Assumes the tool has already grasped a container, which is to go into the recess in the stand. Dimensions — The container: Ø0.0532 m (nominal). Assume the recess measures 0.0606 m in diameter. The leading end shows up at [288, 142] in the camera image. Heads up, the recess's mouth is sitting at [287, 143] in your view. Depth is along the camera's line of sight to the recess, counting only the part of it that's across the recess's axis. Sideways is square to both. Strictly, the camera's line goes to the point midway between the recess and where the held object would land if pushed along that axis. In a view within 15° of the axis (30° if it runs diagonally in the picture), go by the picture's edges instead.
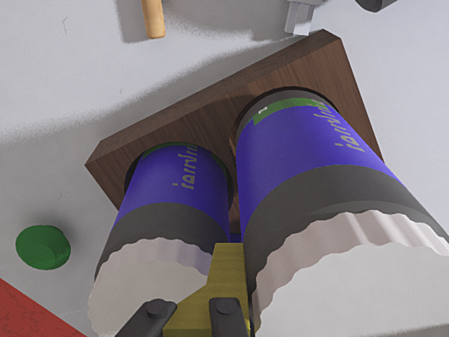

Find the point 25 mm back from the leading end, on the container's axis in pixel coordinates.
[297, 162]
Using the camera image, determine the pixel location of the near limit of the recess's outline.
[265, 91]
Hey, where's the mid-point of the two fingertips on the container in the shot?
[335, 255]
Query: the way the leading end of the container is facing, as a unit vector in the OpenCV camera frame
[0.00, -0.42, 0.91]
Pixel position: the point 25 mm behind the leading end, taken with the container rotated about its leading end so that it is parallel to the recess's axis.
[298, 164]
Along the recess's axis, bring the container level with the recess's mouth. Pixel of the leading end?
[285, 135]
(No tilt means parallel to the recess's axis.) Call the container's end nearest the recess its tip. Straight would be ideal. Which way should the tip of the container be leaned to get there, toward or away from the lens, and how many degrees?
Toward the lens, 2.3°
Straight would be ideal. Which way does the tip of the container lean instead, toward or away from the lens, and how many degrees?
Away from the lens, 2.3°
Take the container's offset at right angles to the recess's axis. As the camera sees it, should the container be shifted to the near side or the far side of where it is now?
the far side
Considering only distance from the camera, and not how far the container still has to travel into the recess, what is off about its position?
It is too close to the camera
